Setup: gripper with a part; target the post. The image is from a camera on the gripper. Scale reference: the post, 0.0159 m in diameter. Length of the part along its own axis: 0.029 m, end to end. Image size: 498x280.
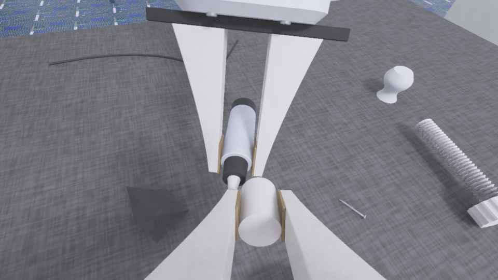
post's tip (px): (232, 190)
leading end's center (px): (258, 191)
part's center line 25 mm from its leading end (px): (259, 224)
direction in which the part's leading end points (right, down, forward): [0.02, -0.40, 0.92]
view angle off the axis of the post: 55°
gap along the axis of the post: 3.4 mm
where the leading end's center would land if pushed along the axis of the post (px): (258, 186)
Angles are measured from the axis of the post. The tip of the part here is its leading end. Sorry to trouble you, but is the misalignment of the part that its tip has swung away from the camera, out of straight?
Yes
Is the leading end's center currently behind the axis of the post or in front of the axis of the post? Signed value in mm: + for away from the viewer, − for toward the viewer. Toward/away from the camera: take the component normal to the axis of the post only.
-6.3
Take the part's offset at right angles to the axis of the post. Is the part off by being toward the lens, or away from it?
Toward the lens, 6.3 mm.
